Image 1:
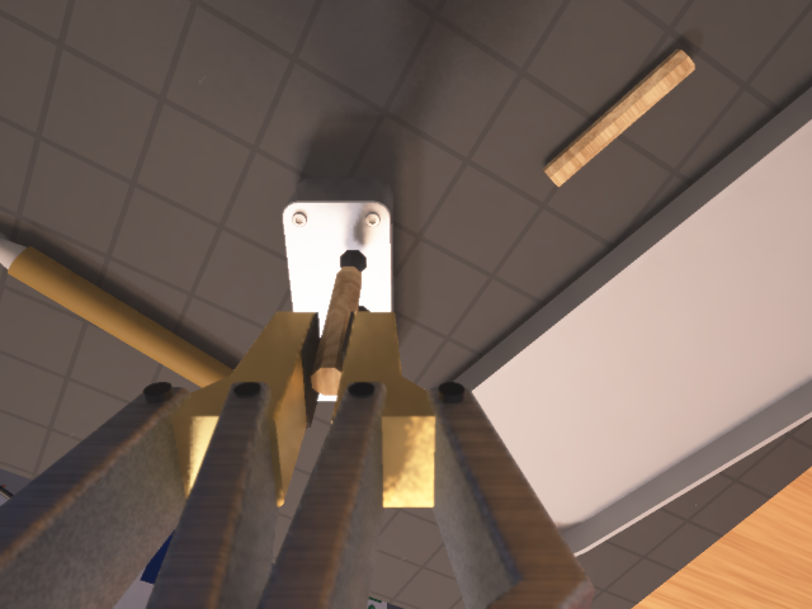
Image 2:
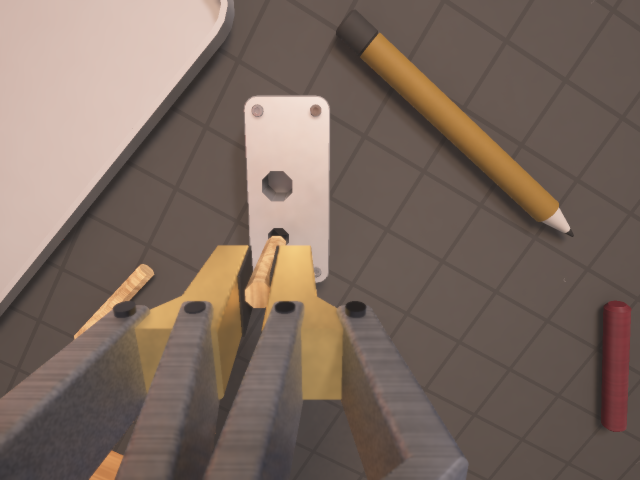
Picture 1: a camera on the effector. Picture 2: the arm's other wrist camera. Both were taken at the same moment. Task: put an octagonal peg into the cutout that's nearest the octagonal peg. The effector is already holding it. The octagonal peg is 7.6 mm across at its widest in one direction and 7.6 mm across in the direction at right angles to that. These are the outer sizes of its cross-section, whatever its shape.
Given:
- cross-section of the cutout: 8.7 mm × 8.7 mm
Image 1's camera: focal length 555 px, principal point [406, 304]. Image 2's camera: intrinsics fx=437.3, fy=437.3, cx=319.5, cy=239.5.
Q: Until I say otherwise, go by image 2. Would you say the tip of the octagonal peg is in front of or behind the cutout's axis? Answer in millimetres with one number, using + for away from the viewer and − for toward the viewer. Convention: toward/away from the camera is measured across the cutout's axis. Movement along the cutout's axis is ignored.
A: -0.2
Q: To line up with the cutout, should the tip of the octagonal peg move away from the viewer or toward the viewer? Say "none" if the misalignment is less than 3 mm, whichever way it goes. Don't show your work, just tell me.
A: none
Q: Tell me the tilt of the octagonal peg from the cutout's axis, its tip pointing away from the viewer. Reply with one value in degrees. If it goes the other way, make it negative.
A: 0
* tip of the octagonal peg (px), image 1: [349, 278]
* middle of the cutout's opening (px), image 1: [353, 262]
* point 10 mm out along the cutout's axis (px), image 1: [350, 276]
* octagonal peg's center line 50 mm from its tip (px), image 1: [329, 379]
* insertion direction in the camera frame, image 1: [0.00, -0.49, 0.87]
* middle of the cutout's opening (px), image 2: [278, 238]
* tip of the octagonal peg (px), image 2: [276, 245]
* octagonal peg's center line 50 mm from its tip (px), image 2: [259, 293]
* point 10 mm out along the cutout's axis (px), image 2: [276, 244]
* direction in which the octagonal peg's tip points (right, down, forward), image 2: [0.00, -0.26, 0.97]
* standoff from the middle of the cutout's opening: 11.0 mm
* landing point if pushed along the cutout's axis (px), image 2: [279, 237]
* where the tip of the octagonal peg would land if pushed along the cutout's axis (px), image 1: [352, 262]
